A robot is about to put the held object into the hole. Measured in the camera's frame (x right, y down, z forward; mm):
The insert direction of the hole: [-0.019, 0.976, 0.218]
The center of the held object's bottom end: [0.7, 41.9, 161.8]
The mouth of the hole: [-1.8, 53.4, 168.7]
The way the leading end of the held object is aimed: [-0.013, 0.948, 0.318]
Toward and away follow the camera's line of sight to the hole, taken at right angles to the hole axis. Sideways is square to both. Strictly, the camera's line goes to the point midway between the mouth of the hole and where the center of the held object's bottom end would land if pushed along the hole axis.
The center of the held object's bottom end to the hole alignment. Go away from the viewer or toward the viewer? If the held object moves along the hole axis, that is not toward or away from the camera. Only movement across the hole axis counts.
away
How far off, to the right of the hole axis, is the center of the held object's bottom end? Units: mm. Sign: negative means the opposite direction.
2.3
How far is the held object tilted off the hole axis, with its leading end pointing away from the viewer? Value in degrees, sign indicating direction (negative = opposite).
6.0
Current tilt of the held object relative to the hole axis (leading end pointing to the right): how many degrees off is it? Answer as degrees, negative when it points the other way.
0.3
